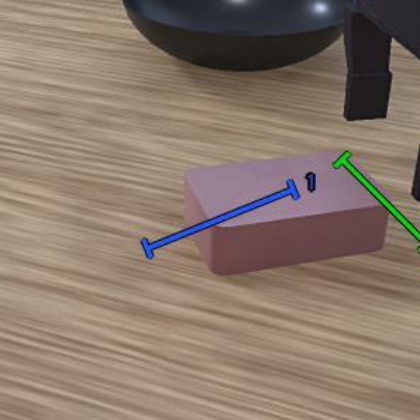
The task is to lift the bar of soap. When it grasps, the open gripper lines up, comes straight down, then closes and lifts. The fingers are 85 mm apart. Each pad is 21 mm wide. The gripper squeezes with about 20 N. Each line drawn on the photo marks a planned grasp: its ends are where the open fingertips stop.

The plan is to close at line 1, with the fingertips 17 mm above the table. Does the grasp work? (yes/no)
no
